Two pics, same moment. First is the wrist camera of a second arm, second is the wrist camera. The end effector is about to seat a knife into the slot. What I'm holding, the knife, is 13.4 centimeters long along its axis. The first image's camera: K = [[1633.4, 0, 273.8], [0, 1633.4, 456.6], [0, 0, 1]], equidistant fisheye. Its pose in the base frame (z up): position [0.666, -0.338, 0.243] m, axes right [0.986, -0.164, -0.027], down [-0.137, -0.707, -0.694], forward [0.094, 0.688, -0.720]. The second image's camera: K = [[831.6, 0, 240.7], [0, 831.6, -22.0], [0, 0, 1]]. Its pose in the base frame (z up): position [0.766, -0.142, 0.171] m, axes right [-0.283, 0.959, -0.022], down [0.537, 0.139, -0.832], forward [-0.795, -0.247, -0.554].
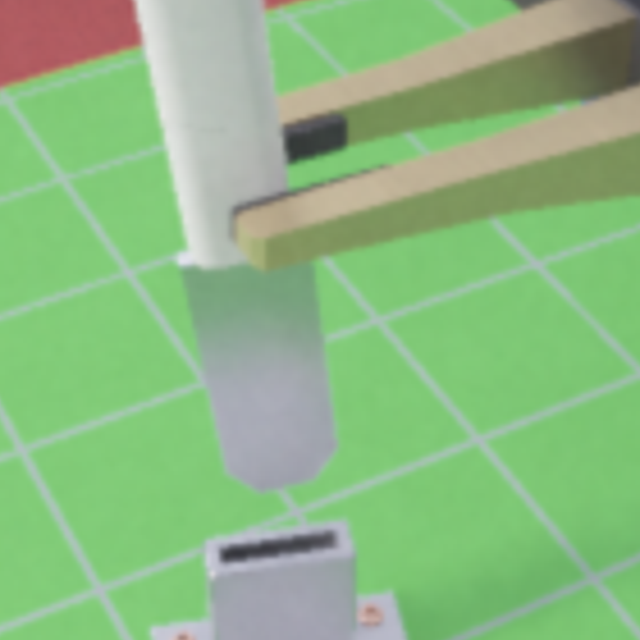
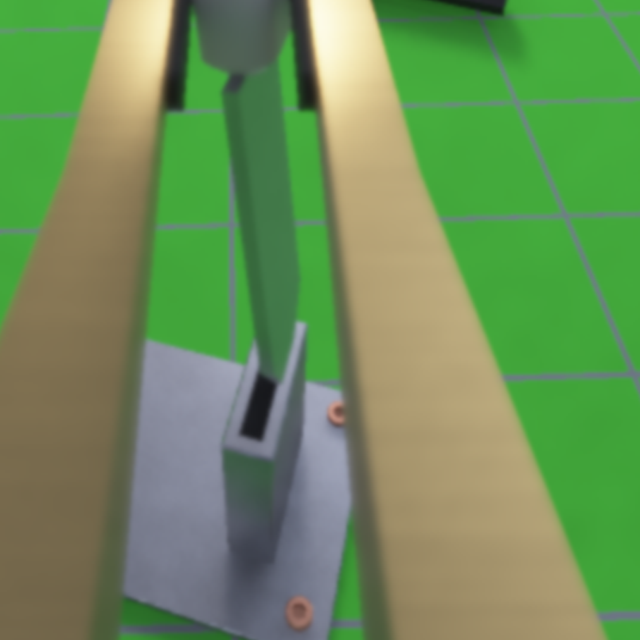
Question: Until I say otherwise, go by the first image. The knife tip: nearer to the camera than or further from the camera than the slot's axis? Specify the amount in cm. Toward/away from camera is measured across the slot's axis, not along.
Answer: Further, 0.39 cm

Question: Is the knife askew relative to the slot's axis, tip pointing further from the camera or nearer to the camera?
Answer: Further

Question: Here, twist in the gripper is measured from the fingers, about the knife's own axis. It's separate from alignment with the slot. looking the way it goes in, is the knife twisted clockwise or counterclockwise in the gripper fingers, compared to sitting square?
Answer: clockwise

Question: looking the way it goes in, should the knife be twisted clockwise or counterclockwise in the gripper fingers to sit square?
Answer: counterclockwise

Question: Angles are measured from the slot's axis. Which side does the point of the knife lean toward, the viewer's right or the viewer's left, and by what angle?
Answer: The viewer's right, 5°
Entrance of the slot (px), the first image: (279, 547)
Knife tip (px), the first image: (286, 484)
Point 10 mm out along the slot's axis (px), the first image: (277, 506)
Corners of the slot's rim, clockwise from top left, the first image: (217, 546), (336, 529), (340, 547), (221, 564)
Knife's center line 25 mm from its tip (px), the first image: (269, 388)
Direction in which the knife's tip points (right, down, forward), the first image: [0.11, 0.59, 0.80]
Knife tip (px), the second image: (285, 359)
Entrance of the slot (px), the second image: (266, 380)
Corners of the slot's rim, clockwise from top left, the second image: (270, 325), (292, 330), (262, 442), (238, 435)
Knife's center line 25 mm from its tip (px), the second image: (271, 237)
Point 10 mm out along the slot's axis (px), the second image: (266, 344)
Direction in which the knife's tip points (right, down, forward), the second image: [0.10, 0.89, 0.44]
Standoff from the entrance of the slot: 1.09 cm
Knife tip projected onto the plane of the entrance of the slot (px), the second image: (285, 397)
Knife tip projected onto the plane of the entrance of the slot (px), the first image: (287, 529)

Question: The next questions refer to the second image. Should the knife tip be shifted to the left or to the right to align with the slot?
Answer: Left

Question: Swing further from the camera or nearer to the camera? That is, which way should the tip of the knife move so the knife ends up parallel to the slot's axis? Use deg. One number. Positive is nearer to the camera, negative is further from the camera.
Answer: -7

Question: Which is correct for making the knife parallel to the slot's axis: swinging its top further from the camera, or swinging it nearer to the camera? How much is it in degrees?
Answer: Nearer, 7 degrees
